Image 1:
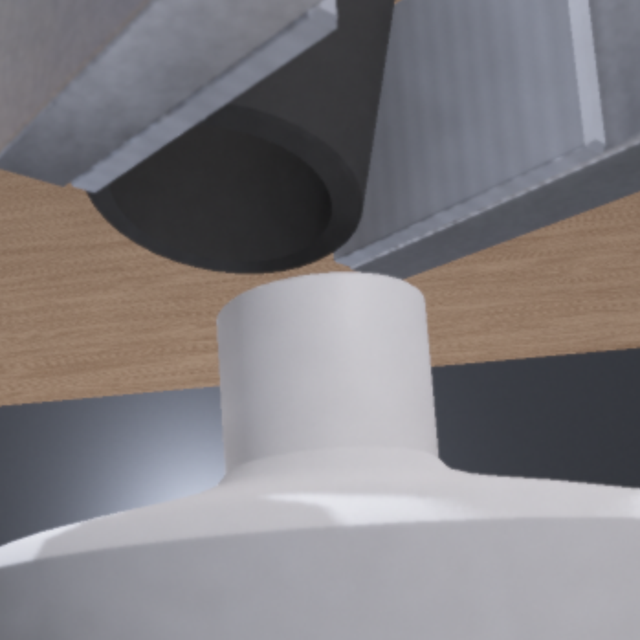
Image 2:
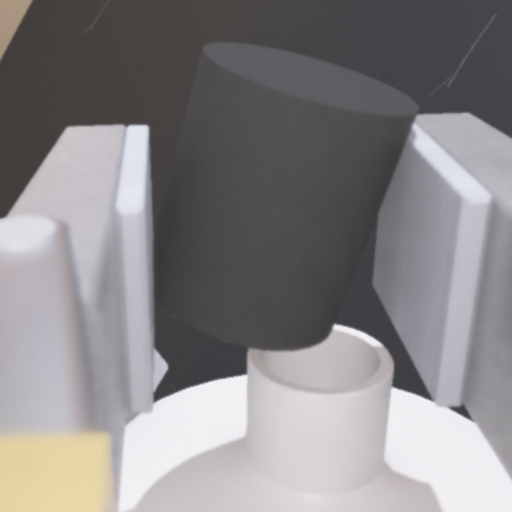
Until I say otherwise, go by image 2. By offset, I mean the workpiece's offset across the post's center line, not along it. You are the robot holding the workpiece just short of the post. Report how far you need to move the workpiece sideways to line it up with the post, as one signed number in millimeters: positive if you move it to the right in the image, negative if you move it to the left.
+9.0 mm

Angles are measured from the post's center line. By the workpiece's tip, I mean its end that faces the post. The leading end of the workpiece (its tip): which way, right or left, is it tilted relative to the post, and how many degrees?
Left, 16°

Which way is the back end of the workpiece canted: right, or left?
It's canted right.
